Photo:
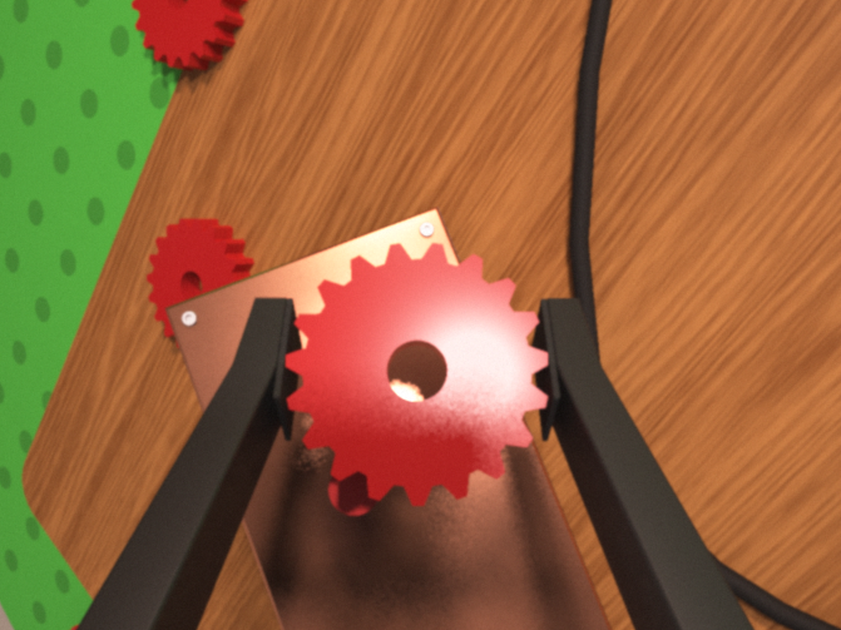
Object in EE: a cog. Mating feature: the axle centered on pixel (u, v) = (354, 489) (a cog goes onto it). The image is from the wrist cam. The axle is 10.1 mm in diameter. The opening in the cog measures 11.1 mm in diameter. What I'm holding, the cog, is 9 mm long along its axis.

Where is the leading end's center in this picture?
(417, 374)
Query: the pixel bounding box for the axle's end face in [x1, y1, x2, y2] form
[328, 463, 380, 515]
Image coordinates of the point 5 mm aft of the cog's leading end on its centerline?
(417, 372)
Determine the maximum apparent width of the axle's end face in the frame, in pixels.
53
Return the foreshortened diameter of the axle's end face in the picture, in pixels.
51
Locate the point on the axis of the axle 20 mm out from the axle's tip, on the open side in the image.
(350, 498)
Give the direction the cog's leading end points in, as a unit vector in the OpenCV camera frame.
[-0.01, 0.15, 0.99]
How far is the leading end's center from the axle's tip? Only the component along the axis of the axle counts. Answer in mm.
Hard to tell when looking along the axis: about 3 to 19 mm. A look from the side would help.
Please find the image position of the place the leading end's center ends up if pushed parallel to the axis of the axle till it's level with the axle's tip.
(415, 376)
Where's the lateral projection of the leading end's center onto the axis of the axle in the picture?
(353, 492)
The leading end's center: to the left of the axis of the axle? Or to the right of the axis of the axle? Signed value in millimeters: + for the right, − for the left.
12.0
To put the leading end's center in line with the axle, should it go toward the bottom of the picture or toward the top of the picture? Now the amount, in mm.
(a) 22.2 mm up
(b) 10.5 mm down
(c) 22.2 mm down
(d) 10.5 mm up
c
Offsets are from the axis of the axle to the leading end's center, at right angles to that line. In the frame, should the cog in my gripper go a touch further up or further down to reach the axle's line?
down
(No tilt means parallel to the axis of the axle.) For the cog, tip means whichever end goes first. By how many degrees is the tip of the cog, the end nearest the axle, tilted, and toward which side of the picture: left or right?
2.7° to the right
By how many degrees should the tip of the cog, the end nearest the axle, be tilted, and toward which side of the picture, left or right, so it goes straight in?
2.7° to the left
